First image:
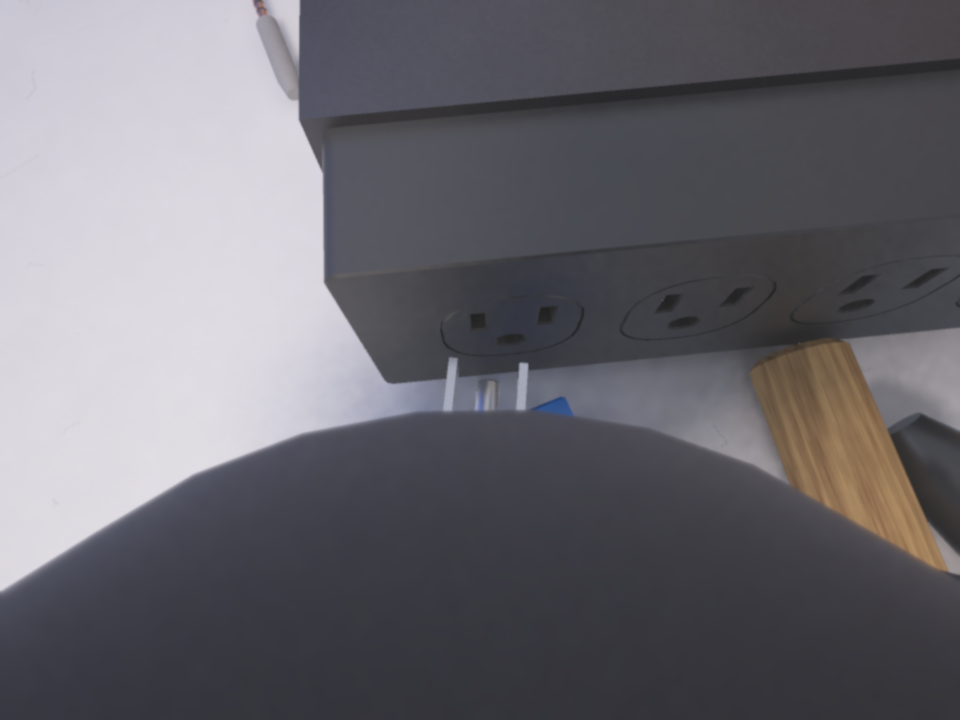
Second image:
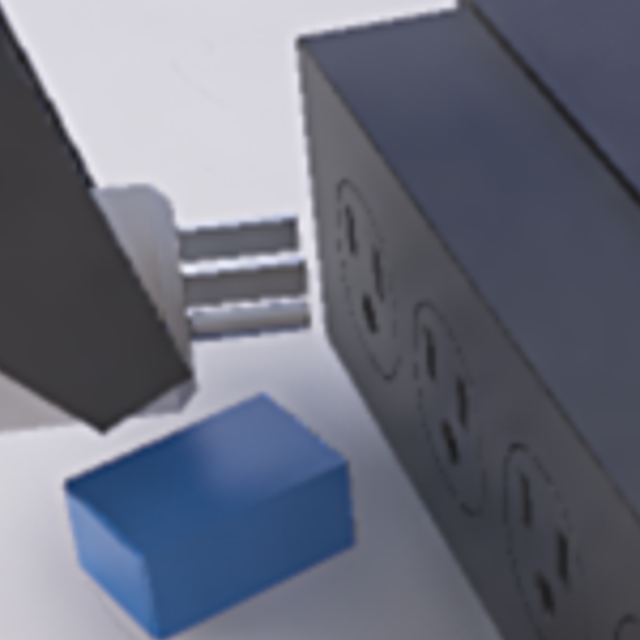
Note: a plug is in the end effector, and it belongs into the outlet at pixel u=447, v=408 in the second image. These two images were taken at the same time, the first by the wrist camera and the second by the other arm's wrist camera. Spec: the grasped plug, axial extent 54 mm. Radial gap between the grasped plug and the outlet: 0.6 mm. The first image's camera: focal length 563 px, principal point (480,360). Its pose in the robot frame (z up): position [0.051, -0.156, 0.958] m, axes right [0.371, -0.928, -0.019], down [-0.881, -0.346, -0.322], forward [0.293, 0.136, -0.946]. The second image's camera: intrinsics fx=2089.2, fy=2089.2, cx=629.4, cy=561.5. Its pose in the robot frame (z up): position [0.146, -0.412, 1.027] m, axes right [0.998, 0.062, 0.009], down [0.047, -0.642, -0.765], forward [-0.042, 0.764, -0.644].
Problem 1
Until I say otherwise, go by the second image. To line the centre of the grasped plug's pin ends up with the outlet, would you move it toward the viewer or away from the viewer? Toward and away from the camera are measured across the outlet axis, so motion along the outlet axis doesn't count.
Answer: Toward
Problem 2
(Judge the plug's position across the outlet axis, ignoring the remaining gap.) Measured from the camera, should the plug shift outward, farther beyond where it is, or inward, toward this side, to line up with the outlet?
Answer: Inward
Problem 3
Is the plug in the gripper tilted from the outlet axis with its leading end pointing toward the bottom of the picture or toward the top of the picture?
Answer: Down
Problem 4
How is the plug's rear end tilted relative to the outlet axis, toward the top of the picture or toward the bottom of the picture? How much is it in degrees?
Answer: Up, 7 degrees
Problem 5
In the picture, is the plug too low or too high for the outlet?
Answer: It's too high in the picture.
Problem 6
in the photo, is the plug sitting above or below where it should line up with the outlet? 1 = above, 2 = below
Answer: 1
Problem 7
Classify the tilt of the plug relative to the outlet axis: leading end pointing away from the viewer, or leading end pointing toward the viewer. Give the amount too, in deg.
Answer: Toward, 9 degrees
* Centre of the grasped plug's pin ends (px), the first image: (488,372)
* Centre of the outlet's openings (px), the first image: (693,311)
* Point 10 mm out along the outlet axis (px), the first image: (705,359)
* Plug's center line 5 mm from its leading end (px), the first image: (486,397)
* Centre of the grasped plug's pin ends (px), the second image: (306,282)
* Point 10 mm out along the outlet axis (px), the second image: (379,425)
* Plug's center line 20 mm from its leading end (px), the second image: (174,296)
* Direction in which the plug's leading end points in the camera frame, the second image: [0.97, -0.13, 0.18]
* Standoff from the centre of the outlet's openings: 8 mm
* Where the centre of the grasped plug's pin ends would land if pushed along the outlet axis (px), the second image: (356,271)
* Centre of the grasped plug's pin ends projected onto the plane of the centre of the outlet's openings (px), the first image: (484,334)
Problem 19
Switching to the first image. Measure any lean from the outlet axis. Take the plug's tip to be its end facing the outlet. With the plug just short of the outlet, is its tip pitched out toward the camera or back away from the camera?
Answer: Back away from the camera
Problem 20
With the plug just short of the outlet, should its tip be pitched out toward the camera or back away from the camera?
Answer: Out toward the camera
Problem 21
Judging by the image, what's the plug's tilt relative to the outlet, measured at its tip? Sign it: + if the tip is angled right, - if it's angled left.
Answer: 10°
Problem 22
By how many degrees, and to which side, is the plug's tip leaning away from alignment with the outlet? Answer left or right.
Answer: 10 degrees, right
